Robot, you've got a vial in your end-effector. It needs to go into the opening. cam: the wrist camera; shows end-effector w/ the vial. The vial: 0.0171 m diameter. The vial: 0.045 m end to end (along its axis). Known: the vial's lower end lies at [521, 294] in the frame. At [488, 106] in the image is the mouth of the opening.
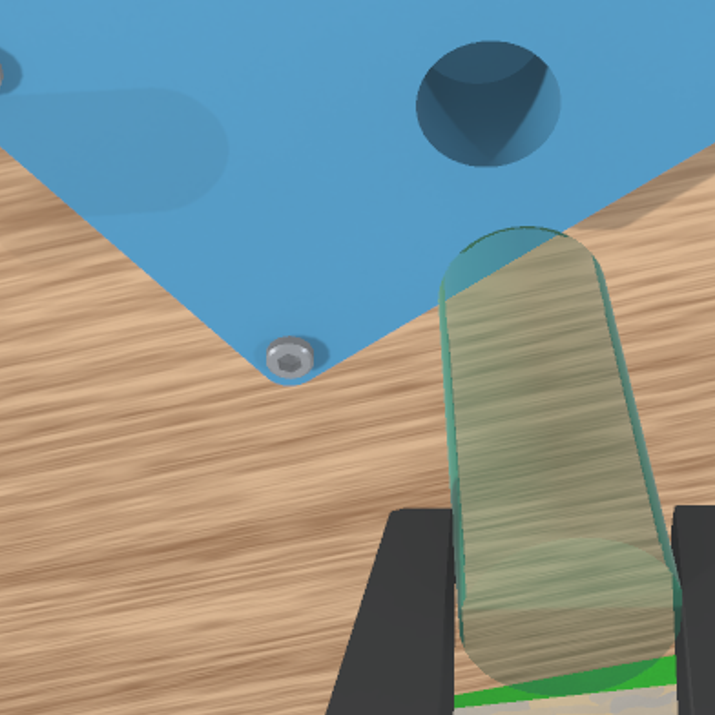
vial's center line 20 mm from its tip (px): [540, 416]
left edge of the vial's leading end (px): [447, 303]

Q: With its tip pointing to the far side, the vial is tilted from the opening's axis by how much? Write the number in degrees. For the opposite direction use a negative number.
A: +6

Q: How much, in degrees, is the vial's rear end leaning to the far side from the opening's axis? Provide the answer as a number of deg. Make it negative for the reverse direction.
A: -6

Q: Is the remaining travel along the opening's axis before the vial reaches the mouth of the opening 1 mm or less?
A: no
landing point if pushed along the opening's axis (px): [497, 104]
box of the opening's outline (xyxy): [416, 40, 560, 167]

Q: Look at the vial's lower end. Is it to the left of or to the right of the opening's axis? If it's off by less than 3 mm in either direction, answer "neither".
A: neither

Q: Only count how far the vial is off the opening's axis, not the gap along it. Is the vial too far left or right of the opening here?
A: right
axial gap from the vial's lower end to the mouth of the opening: 36.1 mm
